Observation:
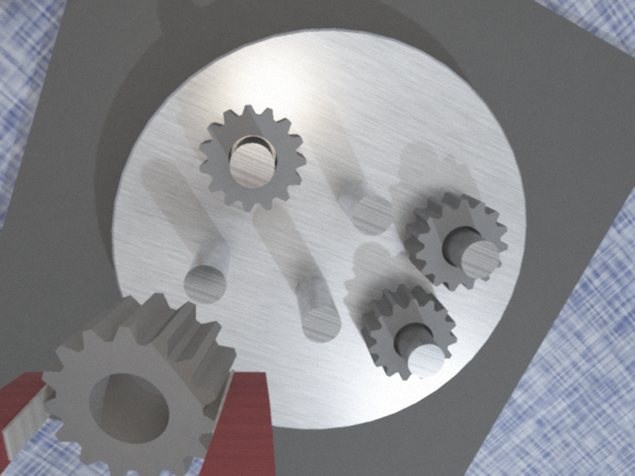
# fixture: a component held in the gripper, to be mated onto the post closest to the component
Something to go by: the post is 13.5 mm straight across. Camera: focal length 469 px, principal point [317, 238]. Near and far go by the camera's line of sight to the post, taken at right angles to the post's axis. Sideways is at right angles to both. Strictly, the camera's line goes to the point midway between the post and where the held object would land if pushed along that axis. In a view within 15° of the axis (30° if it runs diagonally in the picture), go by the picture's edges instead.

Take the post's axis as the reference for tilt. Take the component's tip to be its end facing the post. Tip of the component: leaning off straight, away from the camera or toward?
Toward
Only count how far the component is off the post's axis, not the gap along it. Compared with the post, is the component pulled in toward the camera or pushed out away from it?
Pushed out
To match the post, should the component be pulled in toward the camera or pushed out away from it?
Pulled in
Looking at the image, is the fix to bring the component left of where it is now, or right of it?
The fix is to bring it right.
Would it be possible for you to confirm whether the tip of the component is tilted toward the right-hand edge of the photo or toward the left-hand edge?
It is tilted toward the right-hand edge.
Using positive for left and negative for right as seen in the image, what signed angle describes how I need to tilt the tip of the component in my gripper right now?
11°
